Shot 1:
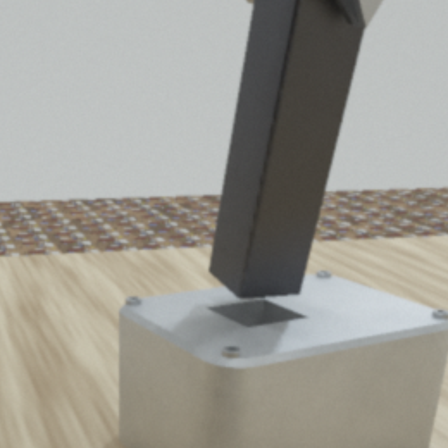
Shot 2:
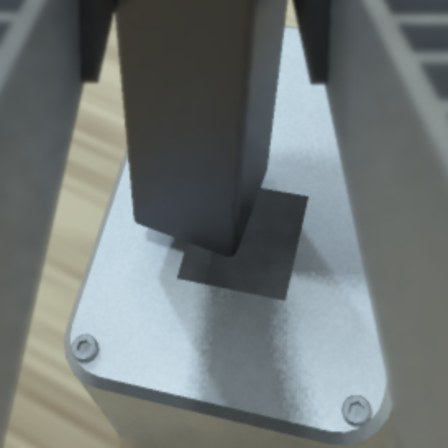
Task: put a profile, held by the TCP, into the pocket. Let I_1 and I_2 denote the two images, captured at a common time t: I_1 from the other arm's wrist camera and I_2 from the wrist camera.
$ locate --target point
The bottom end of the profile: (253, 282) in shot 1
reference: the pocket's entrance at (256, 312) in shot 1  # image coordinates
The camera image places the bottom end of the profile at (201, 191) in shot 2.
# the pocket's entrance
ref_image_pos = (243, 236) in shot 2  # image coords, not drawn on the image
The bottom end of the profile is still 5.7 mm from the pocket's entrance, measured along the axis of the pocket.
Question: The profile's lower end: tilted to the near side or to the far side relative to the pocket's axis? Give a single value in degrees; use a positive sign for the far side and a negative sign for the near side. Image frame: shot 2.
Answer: 4
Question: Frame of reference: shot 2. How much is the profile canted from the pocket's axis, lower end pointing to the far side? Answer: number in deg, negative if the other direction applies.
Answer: 4
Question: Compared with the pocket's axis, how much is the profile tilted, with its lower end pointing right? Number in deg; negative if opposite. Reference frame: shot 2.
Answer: -9
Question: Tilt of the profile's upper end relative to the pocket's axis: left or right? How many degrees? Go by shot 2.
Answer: 9° right
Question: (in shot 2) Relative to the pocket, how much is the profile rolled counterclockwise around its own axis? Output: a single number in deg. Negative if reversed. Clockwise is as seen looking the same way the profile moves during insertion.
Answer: -6
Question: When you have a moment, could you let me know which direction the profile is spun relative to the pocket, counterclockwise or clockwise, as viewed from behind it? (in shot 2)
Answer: Clockwise
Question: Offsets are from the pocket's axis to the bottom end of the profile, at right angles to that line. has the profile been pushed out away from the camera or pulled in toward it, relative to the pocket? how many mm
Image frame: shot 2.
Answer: pushed out away from the camera, 8.4 mm
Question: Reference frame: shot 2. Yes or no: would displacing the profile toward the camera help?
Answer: Yes
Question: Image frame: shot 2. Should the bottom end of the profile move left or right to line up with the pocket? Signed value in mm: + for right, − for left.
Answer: 4.8
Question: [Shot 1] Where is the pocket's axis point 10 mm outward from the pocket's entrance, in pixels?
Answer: (259, 275)
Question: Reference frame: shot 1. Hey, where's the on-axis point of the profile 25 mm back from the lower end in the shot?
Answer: (272, 191)
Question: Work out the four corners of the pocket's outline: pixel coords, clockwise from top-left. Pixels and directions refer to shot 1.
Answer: (204, 307), (264, 298), (309, 317), (247, 327)
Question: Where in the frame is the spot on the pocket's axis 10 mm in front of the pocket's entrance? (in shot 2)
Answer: (236, 213)
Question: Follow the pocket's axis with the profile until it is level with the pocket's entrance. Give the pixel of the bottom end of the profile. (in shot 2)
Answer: (206, 205)
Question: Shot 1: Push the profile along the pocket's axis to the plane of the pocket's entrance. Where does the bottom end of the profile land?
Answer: (251, 302)
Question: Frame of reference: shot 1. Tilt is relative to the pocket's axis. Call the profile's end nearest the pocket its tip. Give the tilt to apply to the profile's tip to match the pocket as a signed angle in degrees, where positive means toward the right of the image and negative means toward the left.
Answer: +7°
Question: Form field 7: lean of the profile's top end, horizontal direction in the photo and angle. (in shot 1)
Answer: Right, 7°
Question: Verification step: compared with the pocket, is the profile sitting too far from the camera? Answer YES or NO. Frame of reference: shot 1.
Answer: YES
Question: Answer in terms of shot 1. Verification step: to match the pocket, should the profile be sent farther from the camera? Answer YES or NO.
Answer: NO
